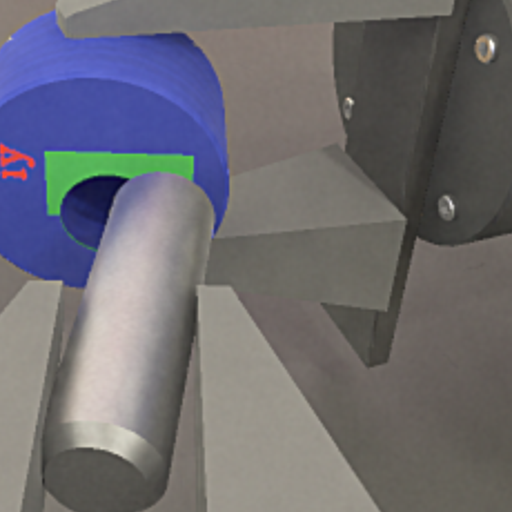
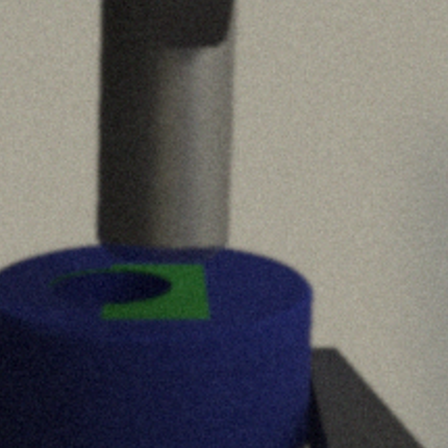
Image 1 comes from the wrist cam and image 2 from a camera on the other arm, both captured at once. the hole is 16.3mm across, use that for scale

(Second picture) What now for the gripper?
Tilt the grasped workpiece's back end 8° closer to the camera, pivoting on its tip. Shift the grasped workpiece 6.4 mm left and 9.4 mm farther from the camera. Then push it straight in.

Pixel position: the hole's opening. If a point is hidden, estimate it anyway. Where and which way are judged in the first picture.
(108, 214)

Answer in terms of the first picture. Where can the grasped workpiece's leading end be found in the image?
(165, 207)

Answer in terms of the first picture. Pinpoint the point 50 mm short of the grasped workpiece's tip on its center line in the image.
(102, 456)

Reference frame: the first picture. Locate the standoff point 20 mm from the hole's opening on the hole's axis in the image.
(101, 296)

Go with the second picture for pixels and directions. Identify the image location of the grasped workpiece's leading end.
(161, 256)

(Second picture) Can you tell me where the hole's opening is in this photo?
(111, 285)

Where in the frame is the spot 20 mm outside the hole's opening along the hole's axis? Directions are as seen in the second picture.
(108, 132)

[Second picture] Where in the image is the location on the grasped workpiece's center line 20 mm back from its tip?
(166, 86)

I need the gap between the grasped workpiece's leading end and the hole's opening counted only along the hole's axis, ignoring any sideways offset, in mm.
6.4 mm

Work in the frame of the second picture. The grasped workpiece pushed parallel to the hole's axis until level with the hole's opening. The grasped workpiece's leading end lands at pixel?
(161, 307)

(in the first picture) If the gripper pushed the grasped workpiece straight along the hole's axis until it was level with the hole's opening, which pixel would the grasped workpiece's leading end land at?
(165, 183)
